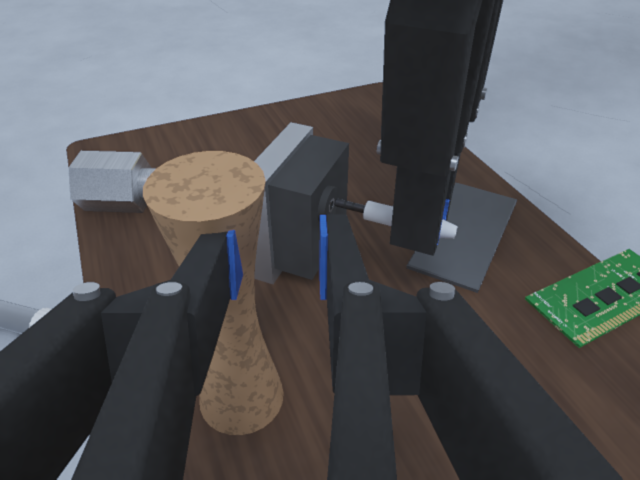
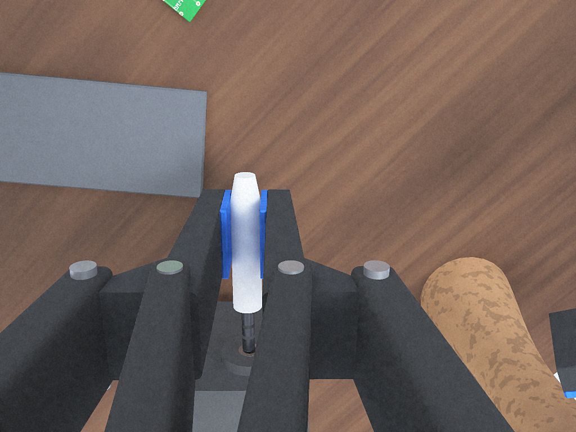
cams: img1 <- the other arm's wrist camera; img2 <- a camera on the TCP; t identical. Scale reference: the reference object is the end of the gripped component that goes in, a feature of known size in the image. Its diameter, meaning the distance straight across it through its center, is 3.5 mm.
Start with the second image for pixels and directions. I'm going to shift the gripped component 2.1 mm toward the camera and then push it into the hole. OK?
Not yet. That move goes the wrong way. Move the gripped component 2.1 mm away from the camera. Then slide it straight in.
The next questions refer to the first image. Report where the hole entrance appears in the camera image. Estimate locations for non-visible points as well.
(331, 205)
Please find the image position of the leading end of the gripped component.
(335, 202)
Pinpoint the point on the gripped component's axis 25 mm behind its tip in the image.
(391, 216)
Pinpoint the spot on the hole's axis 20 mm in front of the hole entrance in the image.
(375, 216)
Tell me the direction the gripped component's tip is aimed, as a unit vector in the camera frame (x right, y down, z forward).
[-0.92, -0.26, 0.30]
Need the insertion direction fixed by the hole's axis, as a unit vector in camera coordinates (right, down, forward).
[-0.92, -0.26, 0.30]
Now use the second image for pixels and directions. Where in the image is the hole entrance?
(249, 349)
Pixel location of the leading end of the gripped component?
(248, 349)
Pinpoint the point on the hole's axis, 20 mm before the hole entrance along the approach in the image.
(248, 288)
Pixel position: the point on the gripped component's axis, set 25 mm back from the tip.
(246, 269)
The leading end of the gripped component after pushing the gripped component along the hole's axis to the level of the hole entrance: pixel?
(248, 354)
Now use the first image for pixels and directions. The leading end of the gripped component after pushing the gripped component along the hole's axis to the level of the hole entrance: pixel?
(331, 201)
